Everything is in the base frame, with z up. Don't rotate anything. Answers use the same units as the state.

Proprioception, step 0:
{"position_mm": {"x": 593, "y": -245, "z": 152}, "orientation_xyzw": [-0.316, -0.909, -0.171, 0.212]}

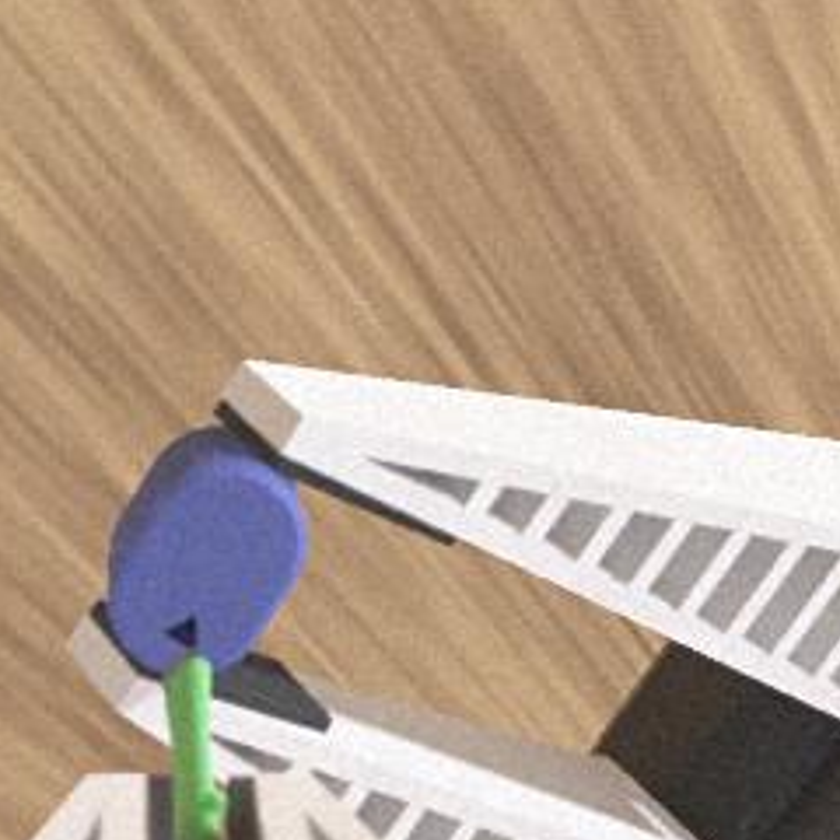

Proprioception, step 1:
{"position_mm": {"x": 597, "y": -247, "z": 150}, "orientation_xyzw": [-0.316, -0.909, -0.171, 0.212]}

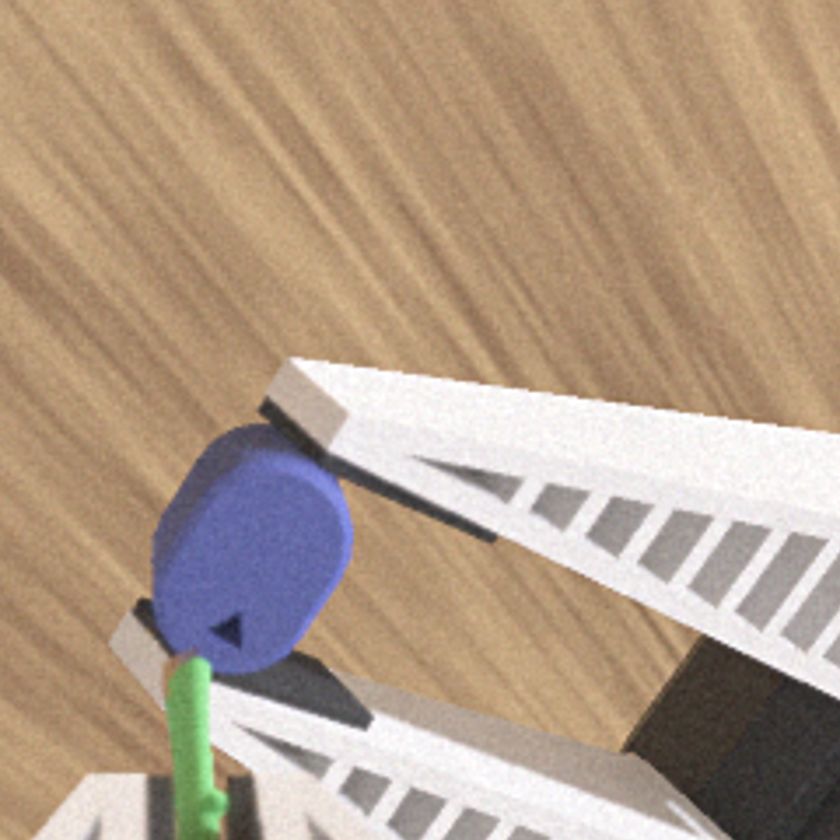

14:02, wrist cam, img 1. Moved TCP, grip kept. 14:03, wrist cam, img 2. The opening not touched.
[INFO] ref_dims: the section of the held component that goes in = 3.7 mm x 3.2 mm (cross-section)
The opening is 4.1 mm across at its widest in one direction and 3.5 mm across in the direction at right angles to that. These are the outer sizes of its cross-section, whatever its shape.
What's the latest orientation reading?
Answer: [-0.316, -0.909, -0.171, 0.212]
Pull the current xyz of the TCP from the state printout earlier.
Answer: {"x": 597, "y": -247, "z": 150}
